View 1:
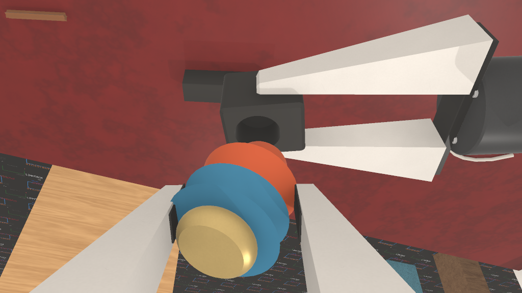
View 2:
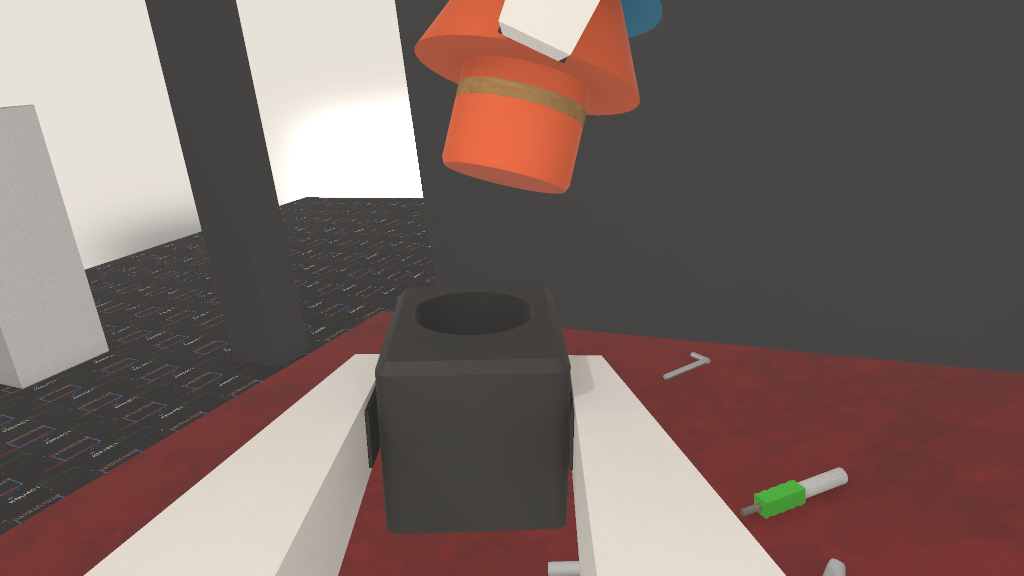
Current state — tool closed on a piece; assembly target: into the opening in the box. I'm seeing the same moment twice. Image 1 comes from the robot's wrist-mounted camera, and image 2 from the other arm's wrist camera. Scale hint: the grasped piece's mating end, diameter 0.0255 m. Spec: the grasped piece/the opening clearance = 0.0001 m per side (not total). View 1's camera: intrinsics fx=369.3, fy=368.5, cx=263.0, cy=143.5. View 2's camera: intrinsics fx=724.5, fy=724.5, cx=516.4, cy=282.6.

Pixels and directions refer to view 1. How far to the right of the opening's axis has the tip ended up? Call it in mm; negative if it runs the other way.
2.7

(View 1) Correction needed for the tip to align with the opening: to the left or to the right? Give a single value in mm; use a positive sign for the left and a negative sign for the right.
2.7

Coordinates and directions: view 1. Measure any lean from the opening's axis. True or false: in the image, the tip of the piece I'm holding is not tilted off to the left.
True

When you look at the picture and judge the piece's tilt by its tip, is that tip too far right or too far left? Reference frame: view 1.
The tip is too far right.

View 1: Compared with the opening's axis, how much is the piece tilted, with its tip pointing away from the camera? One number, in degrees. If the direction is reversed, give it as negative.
13

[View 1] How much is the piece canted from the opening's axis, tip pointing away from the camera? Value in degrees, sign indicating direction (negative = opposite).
13

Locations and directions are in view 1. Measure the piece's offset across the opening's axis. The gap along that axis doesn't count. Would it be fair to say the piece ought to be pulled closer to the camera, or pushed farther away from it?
pushed
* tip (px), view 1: (262, 162)
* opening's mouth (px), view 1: (257, 133)
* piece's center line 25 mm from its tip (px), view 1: (244, 193)
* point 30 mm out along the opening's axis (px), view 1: (257, 173)
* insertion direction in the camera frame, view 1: [0.00, -0.69, 0.72]
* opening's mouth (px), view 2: (473, 311)
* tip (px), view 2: (504, 178)
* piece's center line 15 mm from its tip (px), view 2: (521, 103)
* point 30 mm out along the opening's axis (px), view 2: (469, 171)
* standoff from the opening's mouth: 29.2 mm
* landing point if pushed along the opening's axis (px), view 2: (505, 317)
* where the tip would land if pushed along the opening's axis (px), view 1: (262, 124)
